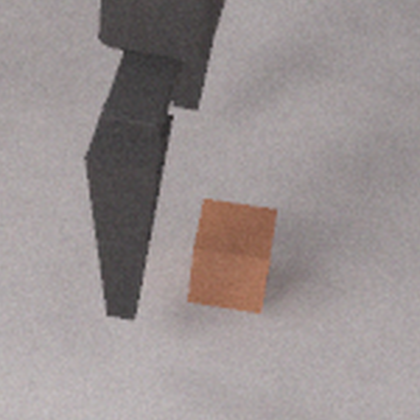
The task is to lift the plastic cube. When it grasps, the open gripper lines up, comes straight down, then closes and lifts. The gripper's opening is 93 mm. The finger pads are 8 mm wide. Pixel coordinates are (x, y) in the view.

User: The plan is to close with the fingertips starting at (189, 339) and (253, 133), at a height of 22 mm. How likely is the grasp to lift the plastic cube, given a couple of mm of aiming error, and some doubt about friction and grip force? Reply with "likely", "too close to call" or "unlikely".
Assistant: too close to call
